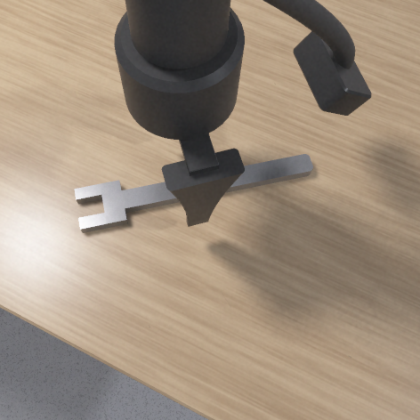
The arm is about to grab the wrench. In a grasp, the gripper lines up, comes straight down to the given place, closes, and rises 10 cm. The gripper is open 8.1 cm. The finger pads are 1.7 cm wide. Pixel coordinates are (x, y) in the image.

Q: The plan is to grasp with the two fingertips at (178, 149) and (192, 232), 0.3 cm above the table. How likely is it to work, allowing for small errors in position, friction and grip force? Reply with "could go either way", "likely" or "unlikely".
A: likely
